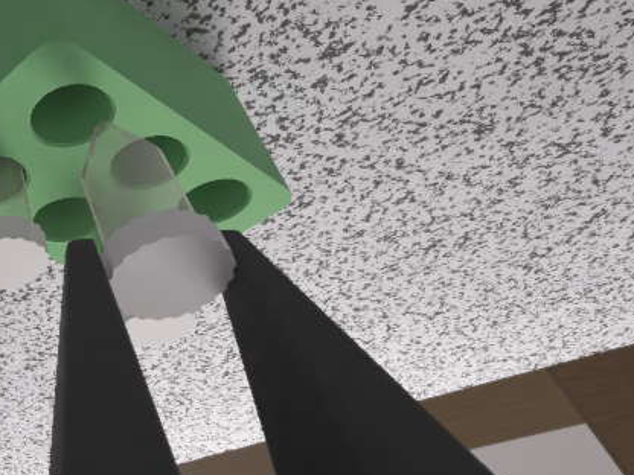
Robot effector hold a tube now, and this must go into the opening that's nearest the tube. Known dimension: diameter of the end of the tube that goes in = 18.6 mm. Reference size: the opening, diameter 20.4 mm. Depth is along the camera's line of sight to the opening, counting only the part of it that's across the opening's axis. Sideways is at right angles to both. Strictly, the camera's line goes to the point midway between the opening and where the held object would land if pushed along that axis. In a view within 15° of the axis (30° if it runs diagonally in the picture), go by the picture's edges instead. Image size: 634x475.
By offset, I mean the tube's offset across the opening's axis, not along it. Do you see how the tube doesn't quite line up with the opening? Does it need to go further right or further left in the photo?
It needs to go further left.
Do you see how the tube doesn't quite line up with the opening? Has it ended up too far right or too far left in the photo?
It's ended up too far right.
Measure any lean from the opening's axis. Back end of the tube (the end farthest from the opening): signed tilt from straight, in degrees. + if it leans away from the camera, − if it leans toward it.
-8.7°
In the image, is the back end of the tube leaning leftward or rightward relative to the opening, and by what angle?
Rightward, 3.1°
